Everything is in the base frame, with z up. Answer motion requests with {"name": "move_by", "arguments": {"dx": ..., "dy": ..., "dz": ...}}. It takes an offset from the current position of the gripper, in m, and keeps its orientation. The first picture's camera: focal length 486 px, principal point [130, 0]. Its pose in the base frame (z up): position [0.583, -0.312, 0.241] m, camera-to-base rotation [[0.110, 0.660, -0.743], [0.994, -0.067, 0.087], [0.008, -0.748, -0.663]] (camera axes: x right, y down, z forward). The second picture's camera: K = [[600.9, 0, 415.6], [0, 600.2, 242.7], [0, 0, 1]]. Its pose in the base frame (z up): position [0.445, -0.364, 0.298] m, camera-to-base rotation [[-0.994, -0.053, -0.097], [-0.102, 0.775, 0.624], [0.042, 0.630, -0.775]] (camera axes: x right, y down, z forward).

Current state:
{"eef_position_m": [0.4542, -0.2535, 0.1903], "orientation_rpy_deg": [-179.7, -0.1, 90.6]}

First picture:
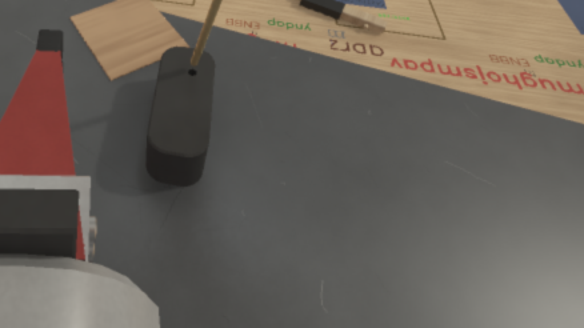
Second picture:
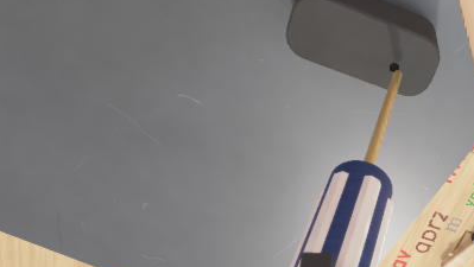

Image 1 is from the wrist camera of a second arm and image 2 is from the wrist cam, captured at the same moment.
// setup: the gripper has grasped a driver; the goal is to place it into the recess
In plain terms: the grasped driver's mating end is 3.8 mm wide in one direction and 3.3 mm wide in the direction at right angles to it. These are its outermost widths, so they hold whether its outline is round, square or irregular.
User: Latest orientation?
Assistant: [-179.7, -0.1, 90.6]
